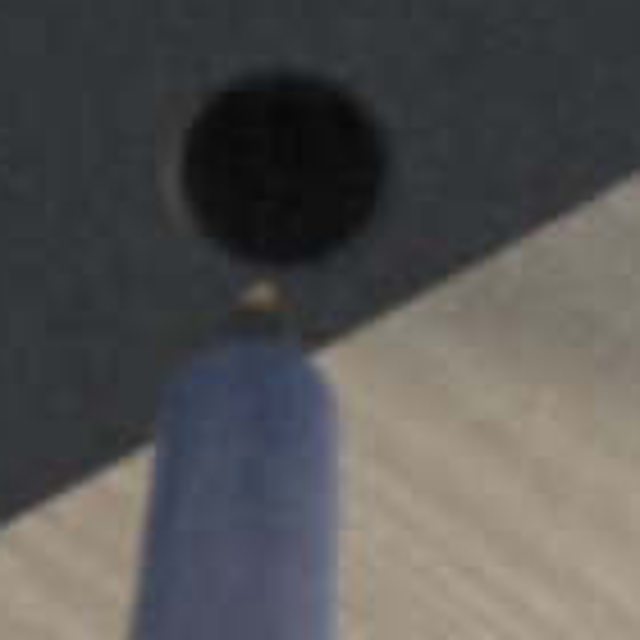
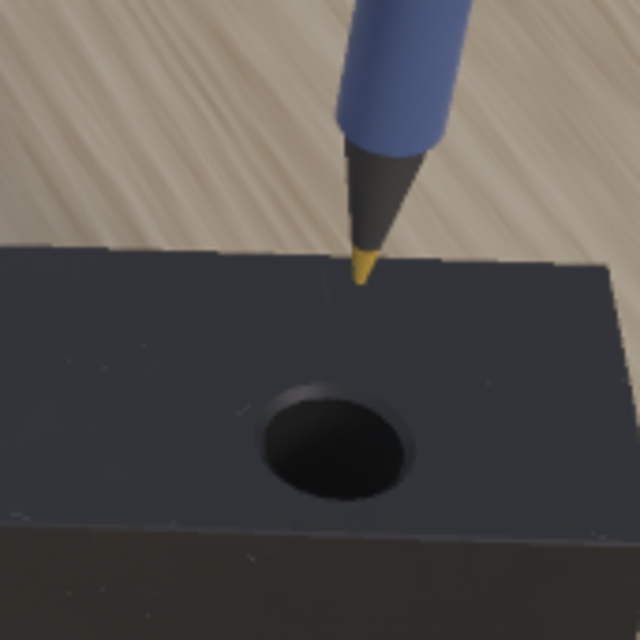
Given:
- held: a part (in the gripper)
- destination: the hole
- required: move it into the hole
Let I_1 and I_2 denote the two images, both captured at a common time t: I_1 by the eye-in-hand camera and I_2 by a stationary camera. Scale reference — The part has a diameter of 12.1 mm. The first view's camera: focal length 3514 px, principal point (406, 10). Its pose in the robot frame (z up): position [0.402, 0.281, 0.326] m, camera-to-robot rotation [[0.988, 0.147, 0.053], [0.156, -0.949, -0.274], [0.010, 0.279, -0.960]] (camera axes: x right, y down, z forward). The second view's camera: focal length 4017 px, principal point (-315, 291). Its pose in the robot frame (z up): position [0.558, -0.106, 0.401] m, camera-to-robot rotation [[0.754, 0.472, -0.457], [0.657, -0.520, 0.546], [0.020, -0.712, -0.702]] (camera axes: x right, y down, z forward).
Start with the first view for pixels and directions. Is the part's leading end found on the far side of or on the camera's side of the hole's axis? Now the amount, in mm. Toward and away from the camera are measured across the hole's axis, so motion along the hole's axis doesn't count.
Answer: 0.1 mm to the far side
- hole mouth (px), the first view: (280, 177)
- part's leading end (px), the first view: (260, 293)
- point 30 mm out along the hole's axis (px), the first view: (270, 313)
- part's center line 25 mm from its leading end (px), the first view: (249, 428)
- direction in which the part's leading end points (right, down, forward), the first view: [-0.01, -0.28, 0.96]
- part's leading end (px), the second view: (359, 280)
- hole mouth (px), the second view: (334, 441)
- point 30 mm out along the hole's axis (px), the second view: (370, 256)
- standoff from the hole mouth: 26.0 mm
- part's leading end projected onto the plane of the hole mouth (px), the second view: (328, 438)
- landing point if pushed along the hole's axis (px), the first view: (270, 177)
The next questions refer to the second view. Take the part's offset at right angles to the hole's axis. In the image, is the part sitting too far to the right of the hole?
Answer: No
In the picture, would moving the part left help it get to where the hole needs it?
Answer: No
